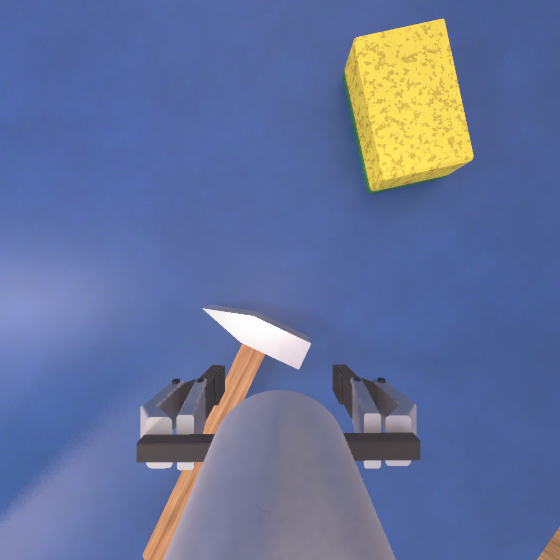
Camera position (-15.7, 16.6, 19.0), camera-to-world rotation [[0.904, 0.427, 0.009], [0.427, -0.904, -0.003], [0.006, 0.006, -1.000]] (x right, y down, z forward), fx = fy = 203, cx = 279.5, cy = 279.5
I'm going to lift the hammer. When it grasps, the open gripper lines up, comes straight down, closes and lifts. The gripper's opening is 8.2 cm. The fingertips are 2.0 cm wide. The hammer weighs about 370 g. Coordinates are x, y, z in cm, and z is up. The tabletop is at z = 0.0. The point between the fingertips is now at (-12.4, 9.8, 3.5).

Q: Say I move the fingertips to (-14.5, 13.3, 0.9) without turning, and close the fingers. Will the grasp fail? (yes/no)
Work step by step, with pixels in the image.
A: Open fingertips: (228, 318) and (320, 317)
Their height above the table: 0.9 cm
Way in: a finger hits the hammer at (223, 311).
Answer: yes
